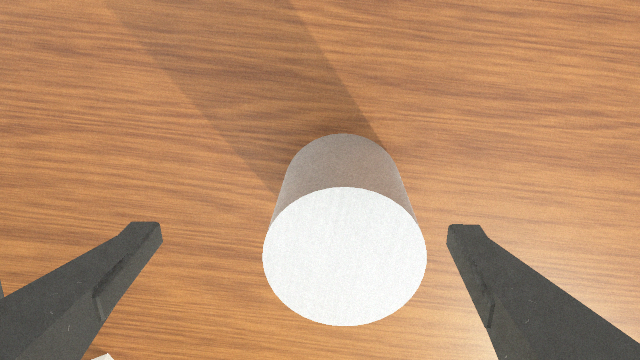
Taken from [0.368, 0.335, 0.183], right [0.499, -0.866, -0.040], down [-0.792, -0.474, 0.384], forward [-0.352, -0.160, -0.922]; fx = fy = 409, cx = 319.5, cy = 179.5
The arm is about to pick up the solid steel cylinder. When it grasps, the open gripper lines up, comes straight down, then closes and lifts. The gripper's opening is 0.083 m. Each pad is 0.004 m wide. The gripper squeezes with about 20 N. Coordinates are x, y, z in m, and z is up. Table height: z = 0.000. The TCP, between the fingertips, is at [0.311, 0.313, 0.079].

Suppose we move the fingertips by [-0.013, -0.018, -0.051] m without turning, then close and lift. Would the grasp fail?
No.

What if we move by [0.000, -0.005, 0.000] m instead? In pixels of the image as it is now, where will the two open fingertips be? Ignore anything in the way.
[178, 240] and [461, 243]

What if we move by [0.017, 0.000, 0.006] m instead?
[175, 197] and [492, 199]

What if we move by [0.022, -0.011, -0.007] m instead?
[232, 181] and [518, 182]
